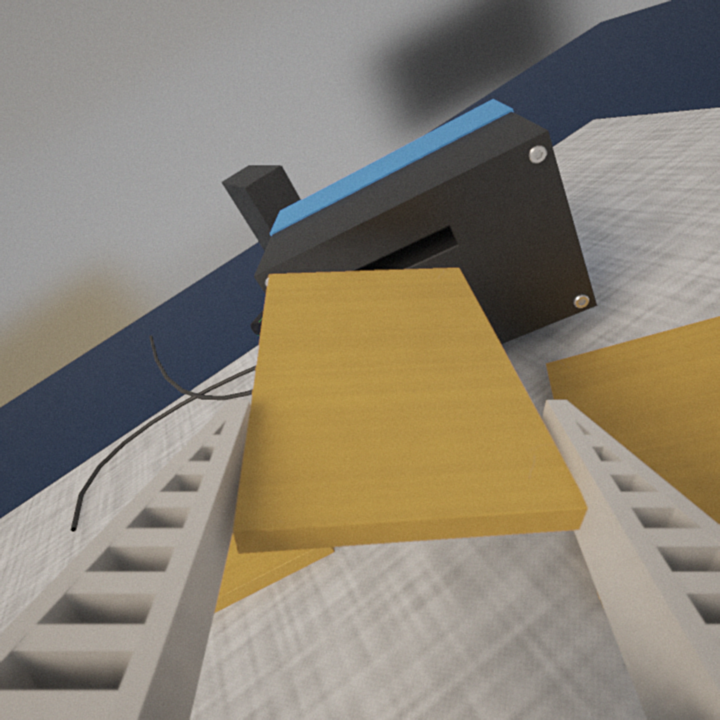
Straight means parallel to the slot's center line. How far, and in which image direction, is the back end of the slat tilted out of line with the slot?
5° to the right
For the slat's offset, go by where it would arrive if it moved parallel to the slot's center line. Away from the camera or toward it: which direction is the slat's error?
Toward the camera.
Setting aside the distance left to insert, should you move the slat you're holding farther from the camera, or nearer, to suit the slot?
Farther
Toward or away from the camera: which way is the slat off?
Toward the camera
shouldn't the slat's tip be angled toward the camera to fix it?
no
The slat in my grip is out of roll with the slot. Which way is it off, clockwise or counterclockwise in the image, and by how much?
Clockwise, by 27°.
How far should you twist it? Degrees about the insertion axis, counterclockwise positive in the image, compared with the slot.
+27
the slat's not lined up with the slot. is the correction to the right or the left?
to the right
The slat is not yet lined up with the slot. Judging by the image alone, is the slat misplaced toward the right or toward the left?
Toward the left
